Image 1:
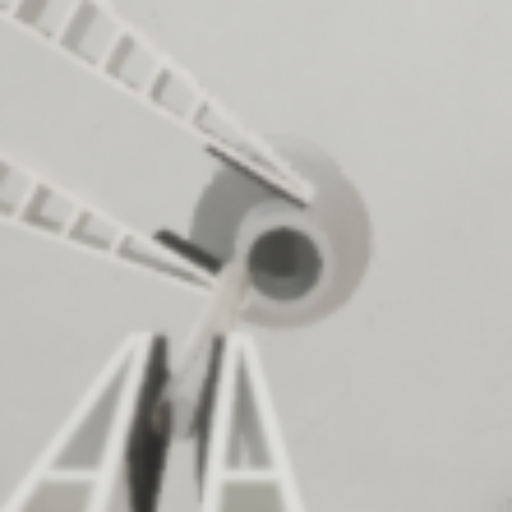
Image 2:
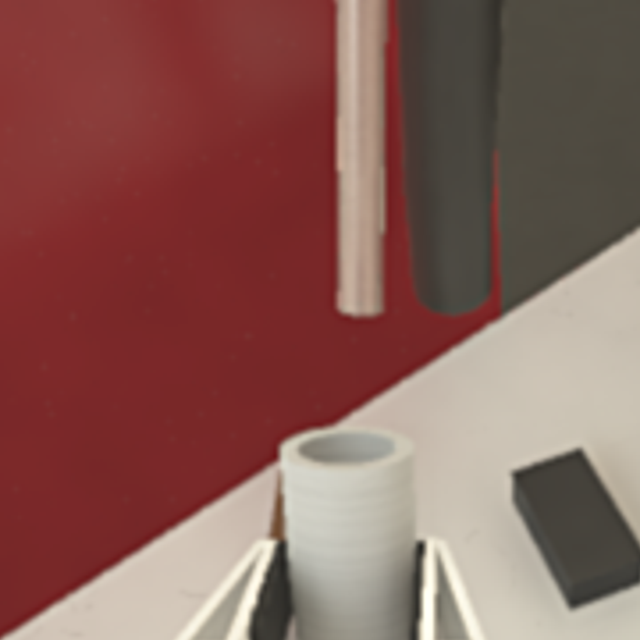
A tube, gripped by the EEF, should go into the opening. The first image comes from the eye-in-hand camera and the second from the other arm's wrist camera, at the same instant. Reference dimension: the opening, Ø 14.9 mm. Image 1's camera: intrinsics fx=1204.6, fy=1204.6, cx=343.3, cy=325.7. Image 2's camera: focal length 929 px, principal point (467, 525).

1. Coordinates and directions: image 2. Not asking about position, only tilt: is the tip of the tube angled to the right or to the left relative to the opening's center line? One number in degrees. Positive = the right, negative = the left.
-2

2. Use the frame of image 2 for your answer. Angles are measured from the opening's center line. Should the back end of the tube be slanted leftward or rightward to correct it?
It should be slanted leftward.

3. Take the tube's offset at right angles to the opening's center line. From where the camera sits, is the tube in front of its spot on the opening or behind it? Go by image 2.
in front

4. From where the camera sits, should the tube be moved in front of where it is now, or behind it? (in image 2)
behind

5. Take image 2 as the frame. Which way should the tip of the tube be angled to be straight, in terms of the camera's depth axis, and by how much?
Toward the camera, 2°

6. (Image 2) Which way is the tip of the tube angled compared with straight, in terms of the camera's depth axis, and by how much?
Away from the camera, 2°

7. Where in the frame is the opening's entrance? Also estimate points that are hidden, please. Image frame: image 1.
(284, 264)

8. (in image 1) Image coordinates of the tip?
(235, 277)

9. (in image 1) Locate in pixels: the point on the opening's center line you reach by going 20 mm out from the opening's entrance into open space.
(286, 281)

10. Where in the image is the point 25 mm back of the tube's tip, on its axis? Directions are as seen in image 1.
(223, 306)

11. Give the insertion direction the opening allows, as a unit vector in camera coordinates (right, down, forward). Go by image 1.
[-0.07, -0.21, 0.98]

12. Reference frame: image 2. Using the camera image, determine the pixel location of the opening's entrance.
(347, 447)

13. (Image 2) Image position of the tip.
(361, 309)

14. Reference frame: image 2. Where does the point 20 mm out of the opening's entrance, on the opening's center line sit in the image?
(341, 312)

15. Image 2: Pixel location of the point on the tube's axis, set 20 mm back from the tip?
(361, 145)

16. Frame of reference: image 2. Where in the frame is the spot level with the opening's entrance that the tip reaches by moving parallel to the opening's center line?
(367, 466)

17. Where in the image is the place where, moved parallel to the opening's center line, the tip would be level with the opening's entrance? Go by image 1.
(237, 259)
